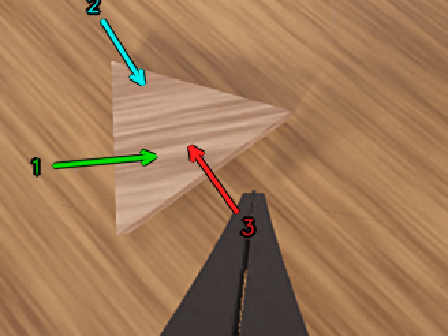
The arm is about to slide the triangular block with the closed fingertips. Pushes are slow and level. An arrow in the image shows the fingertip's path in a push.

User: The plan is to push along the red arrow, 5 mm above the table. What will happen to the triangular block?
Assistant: It slides along with almost no turn.
